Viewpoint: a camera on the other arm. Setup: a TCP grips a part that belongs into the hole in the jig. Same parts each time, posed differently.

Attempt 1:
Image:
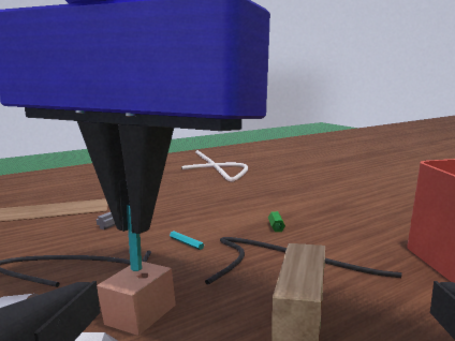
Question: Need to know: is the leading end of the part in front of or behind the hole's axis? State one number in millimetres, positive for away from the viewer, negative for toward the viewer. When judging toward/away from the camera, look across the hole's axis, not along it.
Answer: 5.8
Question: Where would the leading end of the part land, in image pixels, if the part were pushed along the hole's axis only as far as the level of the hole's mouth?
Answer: (136, 272)

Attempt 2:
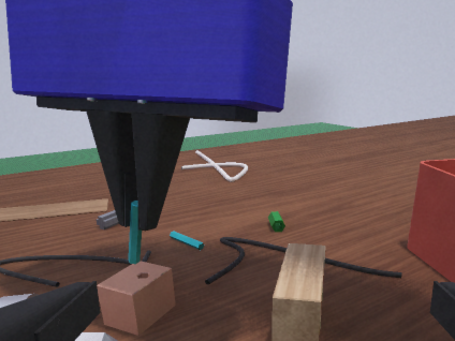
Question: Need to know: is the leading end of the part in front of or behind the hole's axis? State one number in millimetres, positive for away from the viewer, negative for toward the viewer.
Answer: 3.2
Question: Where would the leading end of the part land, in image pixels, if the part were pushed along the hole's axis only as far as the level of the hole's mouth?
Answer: (135, 274)

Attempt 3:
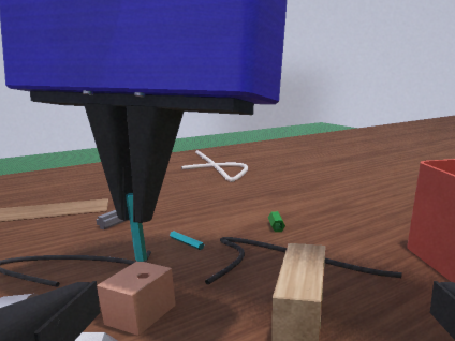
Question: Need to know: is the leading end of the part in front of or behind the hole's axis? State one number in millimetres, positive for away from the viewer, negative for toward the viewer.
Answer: 0.0
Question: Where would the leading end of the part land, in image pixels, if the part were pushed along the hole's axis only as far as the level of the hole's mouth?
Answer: (143, 275)

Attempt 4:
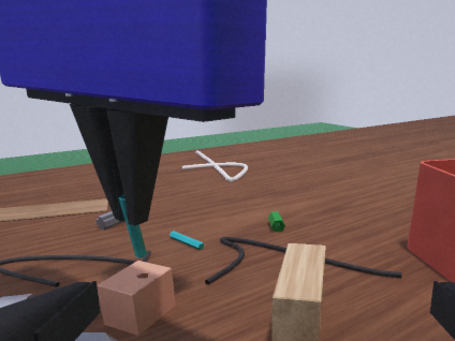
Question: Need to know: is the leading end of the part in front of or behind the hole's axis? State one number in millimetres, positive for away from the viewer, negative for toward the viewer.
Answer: 3.0
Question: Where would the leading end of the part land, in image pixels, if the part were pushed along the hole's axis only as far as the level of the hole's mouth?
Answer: (143, 272)

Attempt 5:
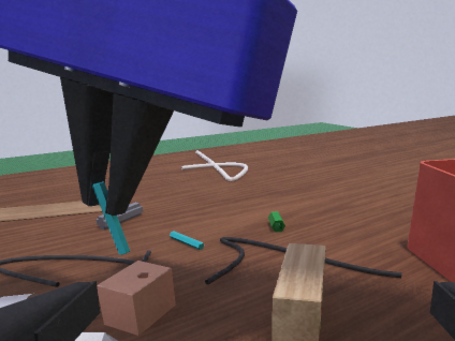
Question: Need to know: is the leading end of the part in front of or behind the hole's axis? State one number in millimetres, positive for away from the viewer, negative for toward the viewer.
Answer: -9.1
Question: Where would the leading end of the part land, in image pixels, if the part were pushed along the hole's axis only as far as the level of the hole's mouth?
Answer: (129, 284)

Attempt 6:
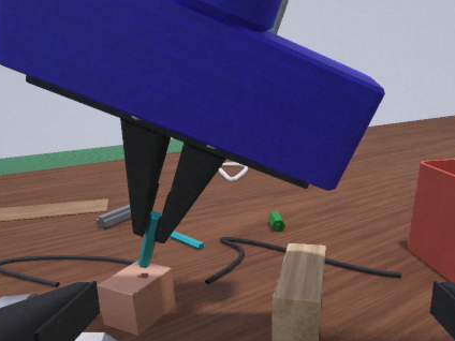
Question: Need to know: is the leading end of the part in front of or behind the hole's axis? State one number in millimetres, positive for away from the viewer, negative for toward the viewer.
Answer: -3.8
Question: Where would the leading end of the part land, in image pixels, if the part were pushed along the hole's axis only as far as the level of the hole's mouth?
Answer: (145, 277)

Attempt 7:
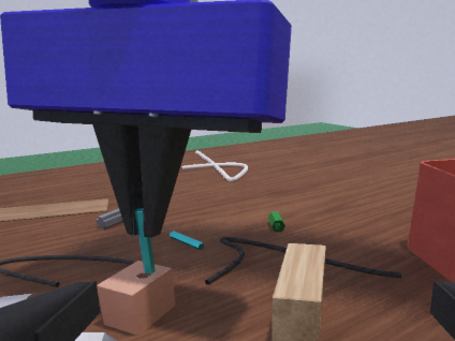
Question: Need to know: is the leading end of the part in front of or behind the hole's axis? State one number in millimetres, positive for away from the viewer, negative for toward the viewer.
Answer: 1.8
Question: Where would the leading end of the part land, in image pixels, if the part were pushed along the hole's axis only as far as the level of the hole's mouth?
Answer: (150, 273)

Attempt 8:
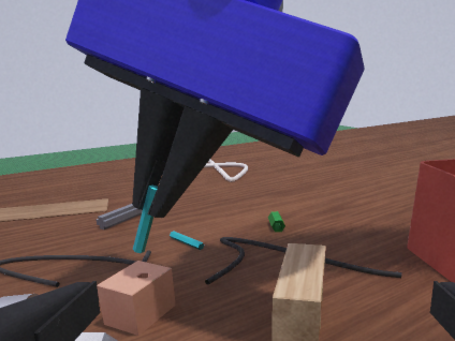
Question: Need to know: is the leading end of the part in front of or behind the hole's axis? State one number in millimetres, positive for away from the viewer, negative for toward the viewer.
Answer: -0.9
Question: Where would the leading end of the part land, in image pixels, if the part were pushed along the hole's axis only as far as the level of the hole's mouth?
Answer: (142, 276)
